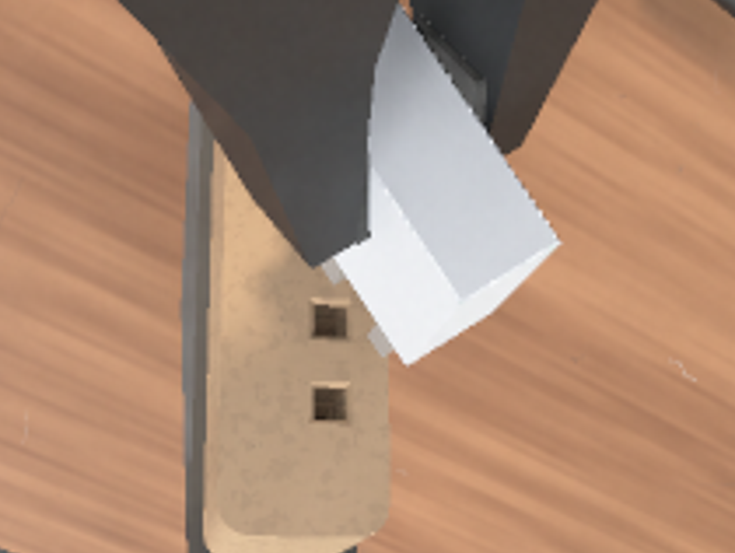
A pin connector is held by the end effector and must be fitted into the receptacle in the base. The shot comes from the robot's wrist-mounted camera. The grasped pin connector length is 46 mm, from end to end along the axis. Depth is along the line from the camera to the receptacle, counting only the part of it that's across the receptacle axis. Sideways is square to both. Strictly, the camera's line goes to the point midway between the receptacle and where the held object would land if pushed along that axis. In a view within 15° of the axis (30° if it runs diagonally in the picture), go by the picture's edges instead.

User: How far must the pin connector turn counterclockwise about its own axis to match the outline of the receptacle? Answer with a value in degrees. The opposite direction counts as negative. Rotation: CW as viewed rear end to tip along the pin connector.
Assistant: -34
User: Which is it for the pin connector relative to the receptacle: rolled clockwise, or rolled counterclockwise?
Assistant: Counterclockwise
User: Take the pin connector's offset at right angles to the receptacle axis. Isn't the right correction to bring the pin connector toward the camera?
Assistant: Yes
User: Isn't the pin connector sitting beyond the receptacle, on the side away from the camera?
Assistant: Yes
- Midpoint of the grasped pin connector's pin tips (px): [337, 268]
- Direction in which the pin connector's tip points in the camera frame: [-0.20, 0.18, 0.96]
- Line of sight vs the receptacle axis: 19°
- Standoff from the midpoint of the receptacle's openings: 5 mm
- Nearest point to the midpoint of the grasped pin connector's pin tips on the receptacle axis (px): [336, 309]
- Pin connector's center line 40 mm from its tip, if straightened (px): [396, 146]
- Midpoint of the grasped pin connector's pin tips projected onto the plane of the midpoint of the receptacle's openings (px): [331, 279]
